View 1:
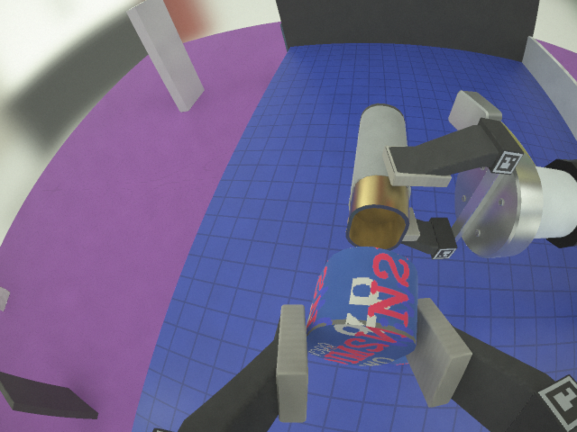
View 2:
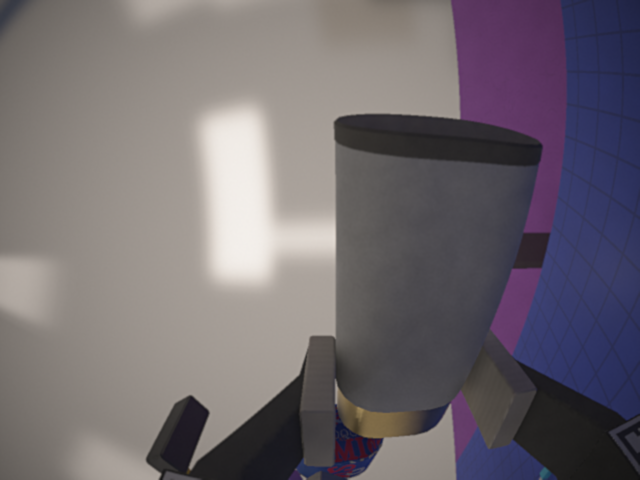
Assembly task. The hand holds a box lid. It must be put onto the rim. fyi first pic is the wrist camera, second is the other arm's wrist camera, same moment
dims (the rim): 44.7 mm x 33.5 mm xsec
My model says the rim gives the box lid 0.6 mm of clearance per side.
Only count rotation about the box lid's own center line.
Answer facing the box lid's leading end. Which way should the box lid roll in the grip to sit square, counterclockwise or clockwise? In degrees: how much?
Clockwise, 12°
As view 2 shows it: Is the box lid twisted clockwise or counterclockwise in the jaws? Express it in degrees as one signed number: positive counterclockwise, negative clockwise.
12
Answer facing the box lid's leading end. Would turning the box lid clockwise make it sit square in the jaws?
Yes
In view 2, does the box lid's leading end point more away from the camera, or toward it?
Toward
